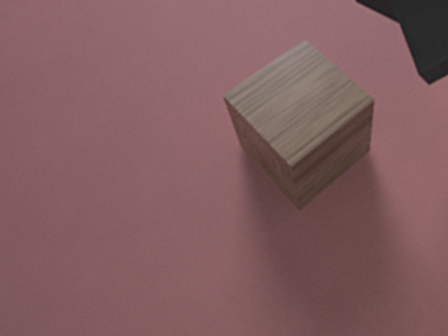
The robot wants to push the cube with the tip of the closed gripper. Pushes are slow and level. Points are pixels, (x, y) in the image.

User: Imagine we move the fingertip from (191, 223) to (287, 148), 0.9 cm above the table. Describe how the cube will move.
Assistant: It slides along with almost no turn.

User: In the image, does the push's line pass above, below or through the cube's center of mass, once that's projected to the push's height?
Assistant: Through it

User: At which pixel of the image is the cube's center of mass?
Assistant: (302, 125)

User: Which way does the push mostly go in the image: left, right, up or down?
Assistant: right
